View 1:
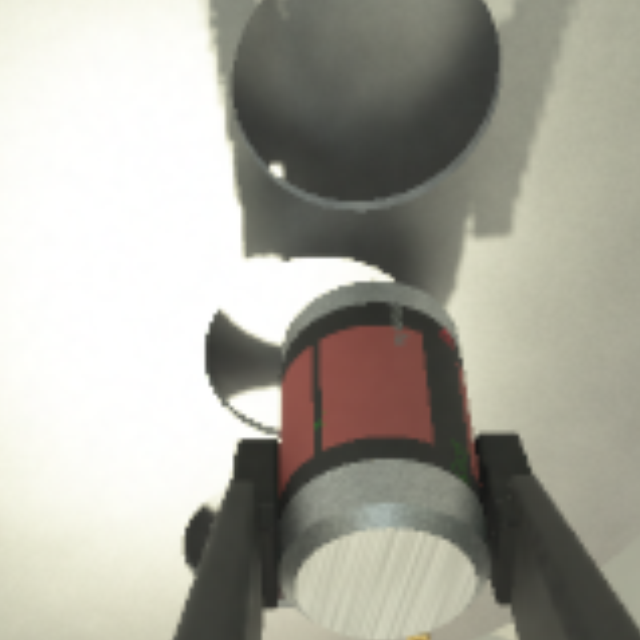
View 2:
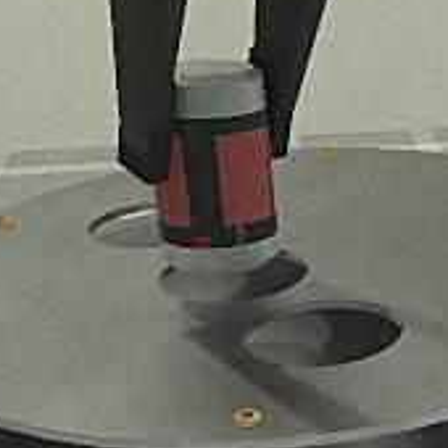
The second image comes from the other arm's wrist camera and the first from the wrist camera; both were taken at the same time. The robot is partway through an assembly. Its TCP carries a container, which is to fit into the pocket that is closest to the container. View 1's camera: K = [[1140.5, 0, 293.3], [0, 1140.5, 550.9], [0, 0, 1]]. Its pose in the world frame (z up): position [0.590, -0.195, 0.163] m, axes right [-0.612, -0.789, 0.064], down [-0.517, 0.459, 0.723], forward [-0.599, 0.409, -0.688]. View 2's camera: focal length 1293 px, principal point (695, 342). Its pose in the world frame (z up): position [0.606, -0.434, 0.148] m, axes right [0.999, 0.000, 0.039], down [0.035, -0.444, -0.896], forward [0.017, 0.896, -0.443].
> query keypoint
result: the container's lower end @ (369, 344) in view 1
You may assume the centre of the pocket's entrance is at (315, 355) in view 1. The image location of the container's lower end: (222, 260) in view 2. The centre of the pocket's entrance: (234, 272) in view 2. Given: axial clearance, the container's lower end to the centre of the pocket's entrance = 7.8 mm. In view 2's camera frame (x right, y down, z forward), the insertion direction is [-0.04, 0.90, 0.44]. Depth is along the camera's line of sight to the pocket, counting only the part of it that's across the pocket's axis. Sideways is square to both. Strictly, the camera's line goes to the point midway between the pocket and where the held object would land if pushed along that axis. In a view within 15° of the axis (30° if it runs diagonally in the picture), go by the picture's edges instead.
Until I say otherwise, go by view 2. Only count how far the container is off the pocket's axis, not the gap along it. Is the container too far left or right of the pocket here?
left
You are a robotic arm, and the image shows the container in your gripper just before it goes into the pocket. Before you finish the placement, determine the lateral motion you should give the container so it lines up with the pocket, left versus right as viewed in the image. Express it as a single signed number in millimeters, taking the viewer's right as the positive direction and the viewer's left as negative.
+2.3 mm
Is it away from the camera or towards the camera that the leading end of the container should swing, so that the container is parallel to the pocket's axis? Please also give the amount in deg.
away, 5°
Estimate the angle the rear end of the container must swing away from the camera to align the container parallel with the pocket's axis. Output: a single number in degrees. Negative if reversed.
-5
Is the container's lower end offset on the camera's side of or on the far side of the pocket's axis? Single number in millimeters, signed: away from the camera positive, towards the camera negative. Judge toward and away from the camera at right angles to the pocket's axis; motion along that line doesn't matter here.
-10.1
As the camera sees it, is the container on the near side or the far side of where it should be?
the near side
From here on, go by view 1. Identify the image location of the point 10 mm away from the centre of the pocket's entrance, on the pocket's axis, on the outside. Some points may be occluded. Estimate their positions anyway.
(320, 395)
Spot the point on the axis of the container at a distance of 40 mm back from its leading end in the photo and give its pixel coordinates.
(383, 552)
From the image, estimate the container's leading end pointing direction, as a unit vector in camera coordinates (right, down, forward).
[0.00, -0.77, 0.64]
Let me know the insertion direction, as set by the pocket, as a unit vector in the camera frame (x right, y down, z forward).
[-0.06, -0.72, 0.69]
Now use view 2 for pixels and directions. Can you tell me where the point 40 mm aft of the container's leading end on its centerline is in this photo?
(204, 91)
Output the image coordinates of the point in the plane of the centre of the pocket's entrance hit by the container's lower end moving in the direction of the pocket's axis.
(226, 290)
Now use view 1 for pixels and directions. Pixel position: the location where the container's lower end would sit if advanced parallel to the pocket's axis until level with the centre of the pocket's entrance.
(363, 314)
